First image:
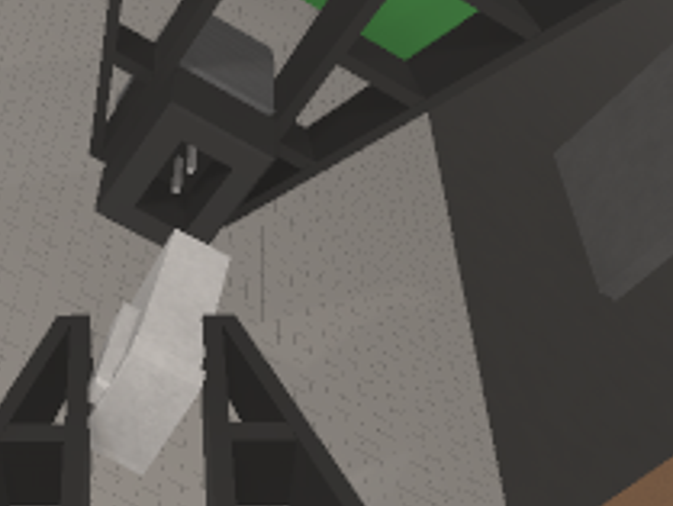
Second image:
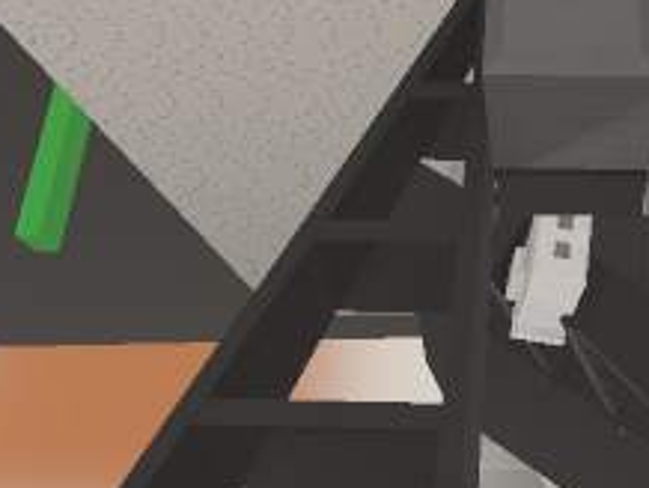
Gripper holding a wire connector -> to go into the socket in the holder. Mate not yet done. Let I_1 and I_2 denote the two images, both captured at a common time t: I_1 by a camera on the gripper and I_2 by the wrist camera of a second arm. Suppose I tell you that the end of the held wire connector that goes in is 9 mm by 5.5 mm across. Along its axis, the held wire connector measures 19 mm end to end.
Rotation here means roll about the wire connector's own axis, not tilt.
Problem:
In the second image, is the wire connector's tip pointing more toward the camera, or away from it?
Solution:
Toward
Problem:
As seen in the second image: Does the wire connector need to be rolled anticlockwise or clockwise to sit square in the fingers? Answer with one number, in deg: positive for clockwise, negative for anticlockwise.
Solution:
26
